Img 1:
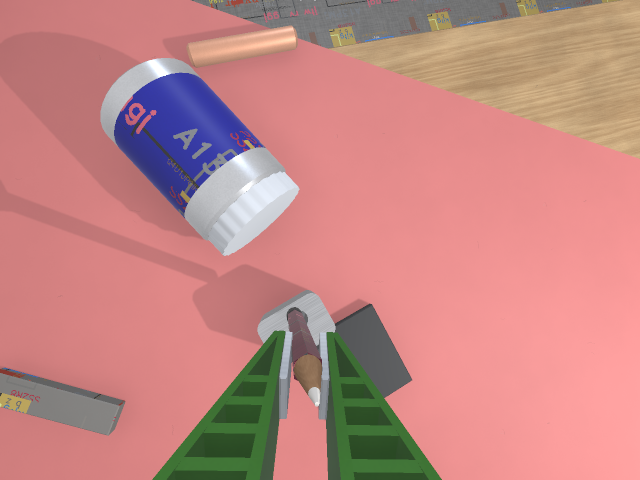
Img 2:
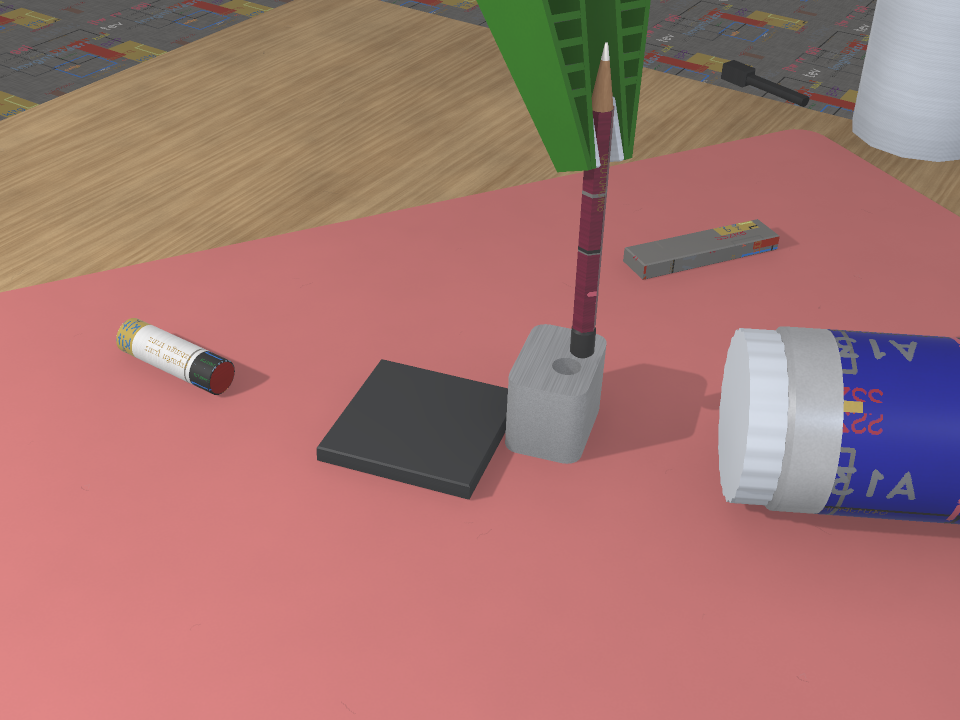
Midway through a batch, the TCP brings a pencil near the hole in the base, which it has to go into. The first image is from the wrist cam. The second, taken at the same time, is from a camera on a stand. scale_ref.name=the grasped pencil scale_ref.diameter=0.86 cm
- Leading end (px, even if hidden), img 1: (294, 314)
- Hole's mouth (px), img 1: (299, 319)
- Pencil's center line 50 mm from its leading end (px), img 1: (299, 334)
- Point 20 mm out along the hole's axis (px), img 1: (301, 325)
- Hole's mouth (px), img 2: (566, 366)
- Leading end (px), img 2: (581, 353)
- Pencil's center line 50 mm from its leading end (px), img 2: (591, 228)
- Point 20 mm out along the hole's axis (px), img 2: (570, 319)
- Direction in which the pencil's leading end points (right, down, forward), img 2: [-0.02, 0.82, 0.57]
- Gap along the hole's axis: 6.4 mm
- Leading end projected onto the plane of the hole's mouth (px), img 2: (580, 367)
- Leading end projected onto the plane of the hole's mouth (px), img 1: (293, 313)
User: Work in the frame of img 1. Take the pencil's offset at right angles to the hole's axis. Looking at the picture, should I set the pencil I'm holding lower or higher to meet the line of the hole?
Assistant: lower
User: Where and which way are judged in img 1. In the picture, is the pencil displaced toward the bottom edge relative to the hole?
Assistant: No
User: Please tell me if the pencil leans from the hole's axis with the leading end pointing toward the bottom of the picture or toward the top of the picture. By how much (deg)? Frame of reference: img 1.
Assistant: Up, 1°
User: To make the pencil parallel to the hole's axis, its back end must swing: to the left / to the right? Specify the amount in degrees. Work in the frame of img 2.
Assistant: Right, 1°
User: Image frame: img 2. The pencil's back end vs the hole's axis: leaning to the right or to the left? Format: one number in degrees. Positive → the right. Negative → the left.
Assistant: -1
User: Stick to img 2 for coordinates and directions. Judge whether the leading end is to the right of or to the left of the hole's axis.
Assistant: Right
